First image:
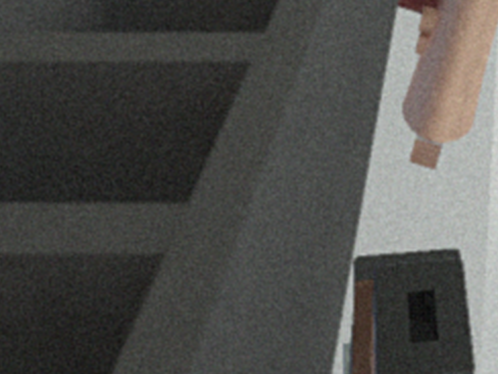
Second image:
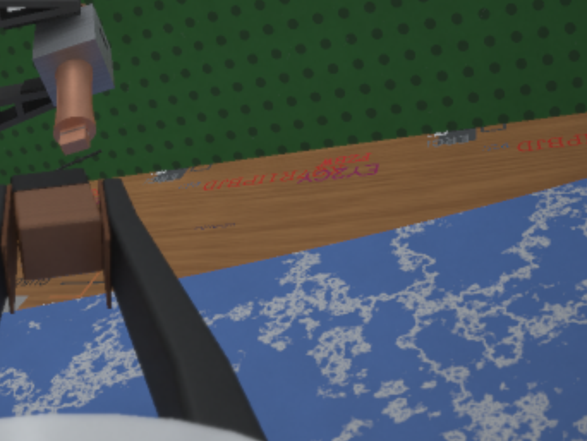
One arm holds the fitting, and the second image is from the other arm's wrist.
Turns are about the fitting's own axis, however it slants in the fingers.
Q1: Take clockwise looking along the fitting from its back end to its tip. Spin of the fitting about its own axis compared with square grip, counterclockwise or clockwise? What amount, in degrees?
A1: Clockwise, 8°
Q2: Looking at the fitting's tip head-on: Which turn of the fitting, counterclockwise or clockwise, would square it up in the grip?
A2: Clockwise
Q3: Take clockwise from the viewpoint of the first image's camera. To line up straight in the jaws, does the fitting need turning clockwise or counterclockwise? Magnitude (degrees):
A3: Counterclockwise, 8°
